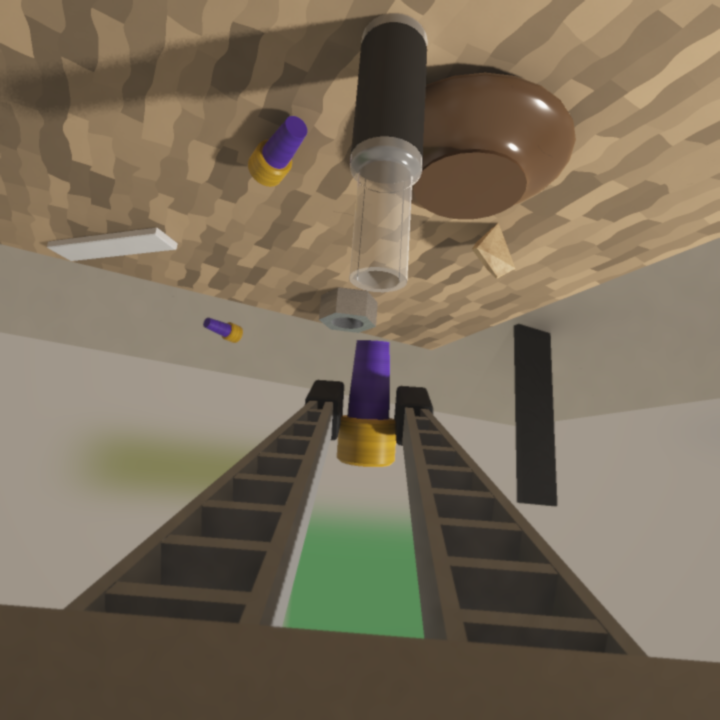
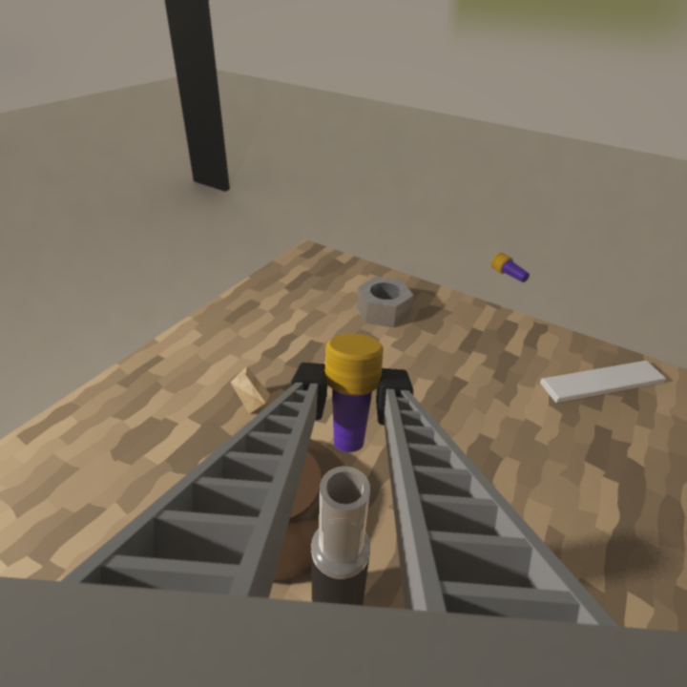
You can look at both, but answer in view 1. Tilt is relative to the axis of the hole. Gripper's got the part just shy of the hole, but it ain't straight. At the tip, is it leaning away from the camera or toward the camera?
Toward

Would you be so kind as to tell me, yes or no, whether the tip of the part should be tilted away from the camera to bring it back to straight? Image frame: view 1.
Yes

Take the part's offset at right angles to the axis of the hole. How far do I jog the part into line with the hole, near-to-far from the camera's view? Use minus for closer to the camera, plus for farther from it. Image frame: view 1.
-4.9 mm

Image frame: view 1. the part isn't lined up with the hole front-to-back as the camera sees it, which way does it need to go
forward, toward the camera
